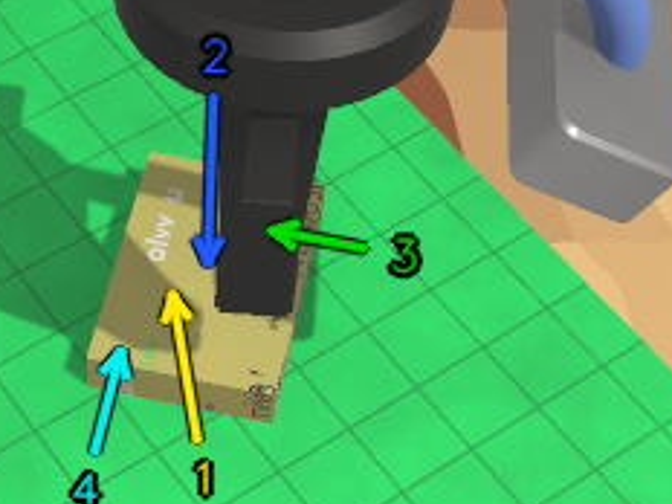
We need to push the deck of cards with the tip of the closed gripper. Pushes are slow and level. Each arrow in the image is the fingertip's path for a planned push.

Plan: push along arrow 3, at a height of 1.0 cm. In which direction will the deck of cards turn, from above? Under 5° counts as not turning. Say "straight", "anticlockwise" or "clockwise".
anticlockwise
